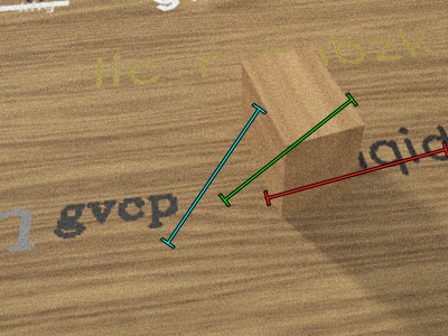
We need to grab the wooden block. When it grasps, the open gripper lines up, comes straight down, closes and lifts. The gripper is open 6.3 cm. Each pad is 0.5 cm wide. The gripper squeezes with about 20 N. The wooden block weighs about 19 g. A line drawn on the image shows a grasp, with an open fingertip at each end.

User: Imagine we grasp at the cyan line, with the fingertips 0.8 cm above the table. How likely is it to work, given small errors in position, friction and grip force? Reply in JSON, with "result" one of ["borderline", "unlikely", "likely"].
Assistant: {"result": "unlikely"}
